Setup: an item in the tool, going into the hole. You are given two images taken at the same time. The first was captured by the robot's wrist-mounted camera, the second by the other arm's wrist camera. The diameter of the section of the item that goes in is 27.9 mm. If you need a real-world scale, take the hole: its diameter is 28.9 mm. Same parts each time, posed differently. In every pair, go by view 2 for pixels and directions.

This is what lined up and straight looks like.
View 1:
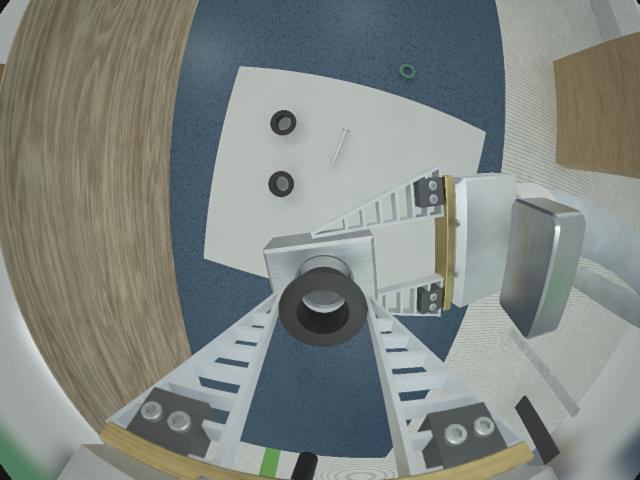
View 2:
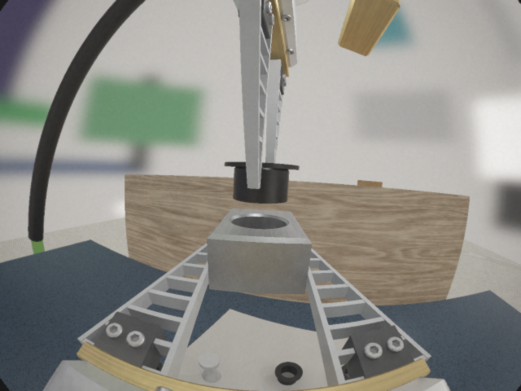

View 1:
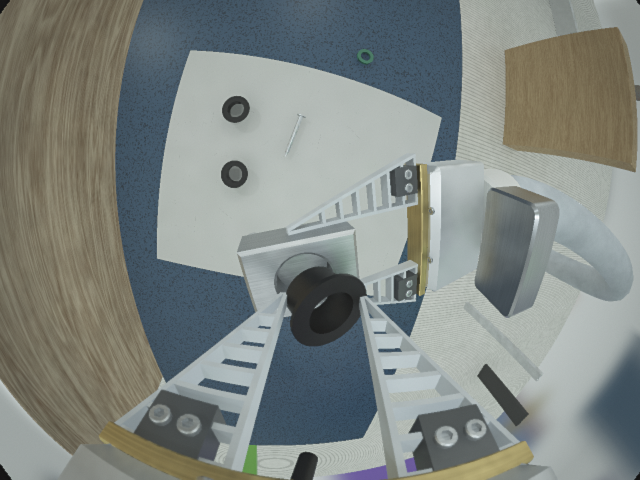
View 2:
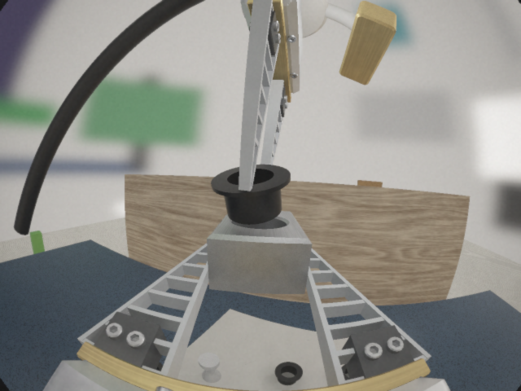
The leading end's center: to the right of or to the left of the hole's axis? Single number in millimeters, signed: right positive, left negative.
-2.7

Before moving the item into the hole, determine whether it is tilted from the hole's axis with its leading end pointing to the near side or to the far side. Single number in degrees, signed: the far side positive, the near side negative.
18

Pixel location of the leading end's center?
[254, 209]

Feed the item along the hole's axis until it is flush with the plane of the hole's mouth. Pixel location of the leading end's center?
[253, 220]

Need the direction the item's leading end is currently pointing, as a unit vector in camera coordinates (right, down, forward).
[0.09, 0.90, 0.42]
